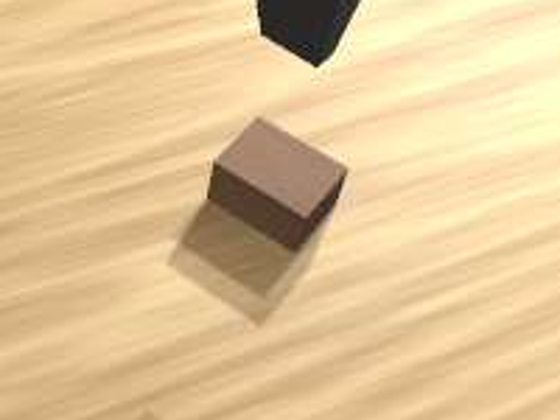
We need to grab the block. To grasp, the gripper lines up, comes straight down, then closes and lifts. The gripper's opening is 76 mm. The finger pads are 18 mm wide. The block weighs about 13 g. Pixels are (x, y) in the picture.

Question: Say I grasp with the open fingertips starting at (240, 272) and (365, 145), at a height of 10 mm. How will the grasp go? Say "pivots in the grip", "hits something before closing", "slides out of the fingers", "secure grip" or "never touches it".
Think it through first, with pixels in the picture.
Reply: Way in: clear.
The fingers overlap it by 11 mm from their tips.
Width at the pads: 28 mm
Once gripped, the pads press on it head-on.
Weight: about 13 g
Center of mass: (276, 183), 14 mm horizontally from the middle of where it's gripped
The pads can hold that.
Answer: secure grip
